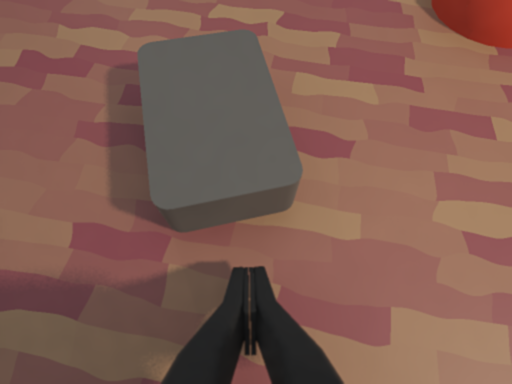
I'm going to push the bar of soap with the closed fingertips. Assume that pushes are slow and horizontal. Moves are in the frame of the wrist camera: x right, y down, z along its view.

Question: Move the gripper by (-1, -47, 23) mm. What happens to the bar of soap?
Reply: It slides, and turns counterclockwise by about 10° (seen from above).

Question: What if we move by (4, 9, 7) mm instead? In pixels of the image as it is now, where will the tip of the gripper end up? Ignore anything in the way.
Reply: (260, 301)

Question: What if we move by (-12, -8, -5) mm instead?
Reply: (214, 264)

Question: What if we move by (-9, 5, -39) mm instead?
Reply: (207, 357)
